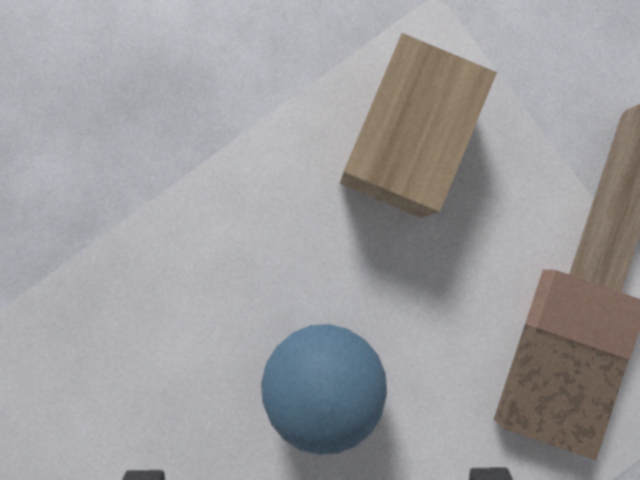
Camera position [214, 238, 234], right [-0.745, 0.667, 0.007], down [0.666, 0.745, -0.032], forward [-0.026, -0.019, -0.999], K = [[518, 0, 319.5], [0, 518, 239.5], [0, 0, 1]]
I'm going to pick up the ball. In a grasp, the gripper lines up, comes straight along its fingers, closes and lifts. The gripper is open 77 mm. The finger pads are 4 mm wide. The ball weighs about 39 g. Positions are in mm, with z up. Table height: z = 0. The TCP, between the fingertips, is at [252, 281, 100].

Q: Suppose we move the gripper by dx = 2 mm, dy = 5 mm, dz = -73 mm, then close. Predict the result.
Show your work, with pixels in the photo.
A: Open fingertips: [225, 413] and [420, 411]
Their height above the table: 27 mm
Way in: clear.
The fingers overlap it by 19 mm from their tips.
Width at the pads: 46 mm
Once gripped, the pads press on it about 20° from head-on.
Weight: about 39 g
Center of mass: [324, 387]
The pads can hold that.
Answer: It's held firmly, and lifts cleanly.

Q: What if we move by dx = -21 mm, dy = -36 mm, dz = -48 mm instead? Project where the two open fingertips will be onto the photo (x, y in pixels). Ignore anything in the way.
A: [181, 302] and [402, 301]

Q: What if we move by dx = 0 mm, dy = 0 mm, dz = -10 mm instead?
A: [176, 463] and [457, 461]
